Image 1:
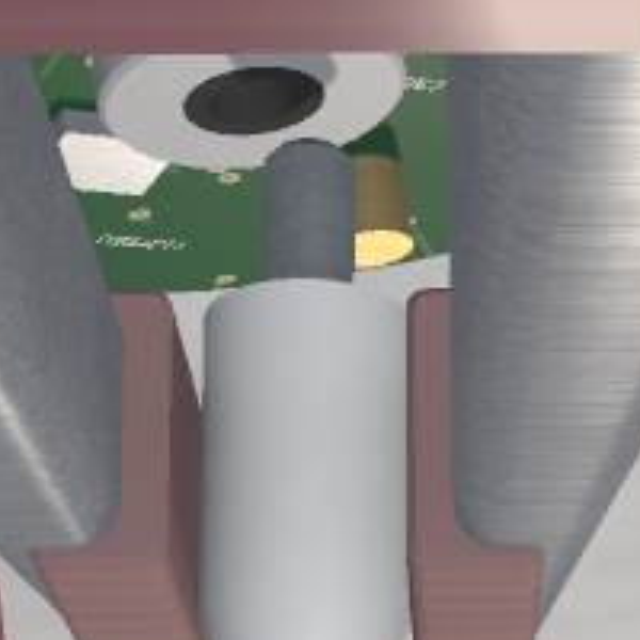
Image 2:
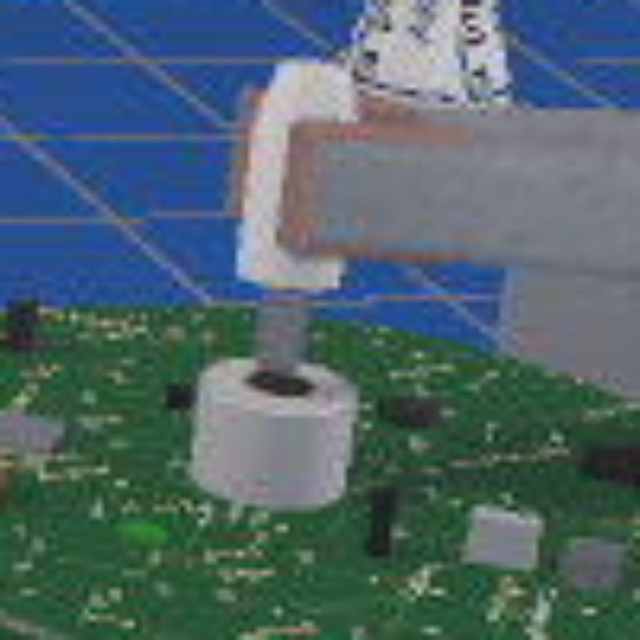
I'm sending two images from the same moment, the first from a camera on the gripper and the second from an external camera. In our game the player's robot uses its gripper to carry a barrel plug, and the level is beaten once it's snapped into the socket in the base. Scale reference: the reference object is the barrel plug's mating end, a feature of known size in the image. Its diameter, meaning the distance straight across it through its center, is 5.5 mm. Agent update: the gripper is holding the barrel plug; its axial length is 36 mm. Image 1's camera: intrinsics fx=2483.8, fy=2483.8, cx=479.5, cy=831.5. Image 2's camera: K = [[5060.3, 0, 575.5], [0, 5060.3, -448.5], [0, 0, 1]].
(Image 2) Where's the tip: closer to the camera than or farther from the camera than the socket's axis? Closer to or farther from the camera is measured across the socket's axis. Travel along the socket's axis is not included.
closer
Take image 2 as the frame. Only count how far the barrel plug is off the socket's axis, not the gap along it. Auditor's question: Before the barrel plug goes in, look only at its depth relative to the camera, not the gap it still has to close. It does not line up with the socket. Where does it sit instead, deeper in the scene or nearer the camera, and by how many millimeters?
Nearer the camera, 3.3 mm
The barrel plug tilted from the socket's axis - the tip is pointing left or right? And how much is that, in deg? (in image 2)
1 degree right
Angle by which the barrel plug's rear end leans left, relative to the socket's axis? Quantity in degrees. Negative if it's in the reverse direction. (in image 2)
1
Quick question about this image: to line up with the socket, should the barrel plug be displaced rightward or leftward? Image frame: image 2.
It should be displaced rightward.
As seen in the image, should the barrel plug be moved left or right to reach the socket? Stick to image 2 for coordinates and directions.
Right
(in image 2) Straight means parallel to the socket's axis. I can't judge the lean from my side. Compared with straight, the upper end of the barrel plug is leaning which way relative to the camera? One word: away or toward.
away
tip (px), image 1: [309, 152]
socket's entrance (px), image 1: [254, 101]
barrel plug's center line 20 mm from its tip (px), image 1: [306, 465]
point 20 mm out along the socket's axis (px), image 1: [297, 417]
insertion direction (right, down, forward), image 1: [-0.14, -0.98, 0.17]
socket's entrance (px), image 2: [280, 384]
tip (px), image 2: [275, 370]
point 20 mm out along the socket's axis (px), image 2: [302, 224]
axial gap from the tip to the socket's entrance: 2.8 mm
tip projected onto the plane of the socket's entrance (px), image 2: [272, 392]
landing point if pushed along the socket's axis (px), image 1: [303, 109]
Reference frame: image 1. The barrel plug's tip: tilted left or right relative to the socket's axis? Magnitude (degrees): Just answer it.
8 degrees right
